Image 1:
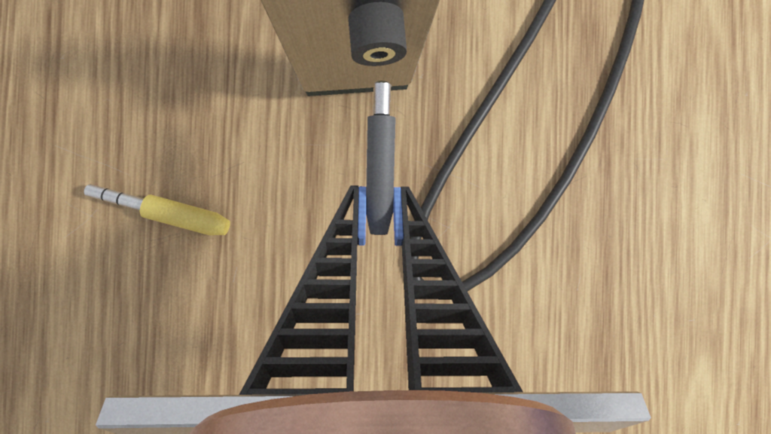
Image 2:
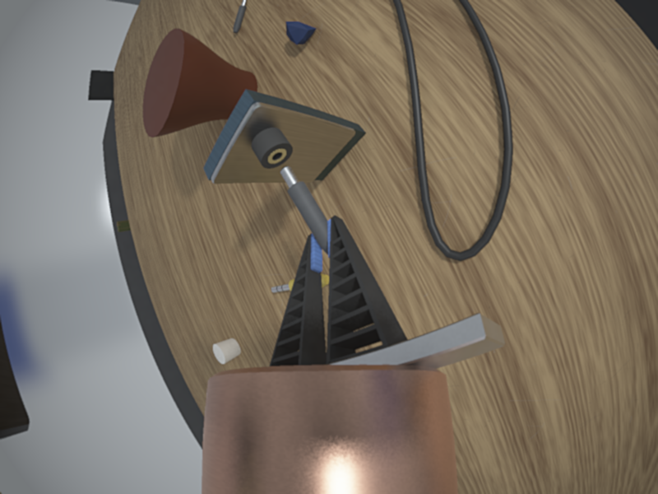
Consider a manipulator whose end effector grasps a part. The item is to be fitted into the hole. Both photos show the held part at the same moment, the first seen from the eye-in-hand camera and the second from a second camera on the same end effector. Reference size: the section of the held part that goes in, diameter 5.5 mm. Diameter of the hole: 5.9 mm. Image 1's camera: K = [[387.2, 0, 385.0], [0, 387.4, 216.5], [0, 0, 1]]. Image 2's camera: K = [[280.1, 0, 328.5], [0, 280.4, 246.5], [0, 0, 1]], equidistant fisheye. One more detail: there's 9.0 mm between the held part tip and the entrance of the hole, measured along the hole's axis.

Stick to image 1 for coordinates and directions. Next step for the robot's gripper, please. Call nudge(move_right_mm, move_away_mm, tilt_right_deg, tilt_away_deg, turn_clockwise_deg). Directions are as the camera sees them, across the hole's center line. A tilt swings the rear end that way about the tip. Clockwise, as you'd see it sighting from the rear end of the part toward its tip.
nudge(-0.3, 0.8, 7, -5, 0)
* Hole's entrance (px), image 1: x=379, y=55
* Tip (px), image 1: x=382, y=82
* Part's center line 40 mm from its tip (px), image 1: x=379, y=208
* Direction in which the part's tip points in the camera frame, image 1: [0.02, -1.00, -0.09]
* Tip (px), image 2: x=284, y=168
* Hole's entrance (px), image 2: x=277, y=156
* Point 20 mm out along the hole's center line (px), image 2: x=296, y=185
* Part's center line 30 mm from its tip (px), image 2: x=316, y=220
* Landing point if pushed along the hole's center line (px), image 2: x=276, y=155
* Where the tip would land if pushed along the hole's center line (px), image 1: x=379, y=53
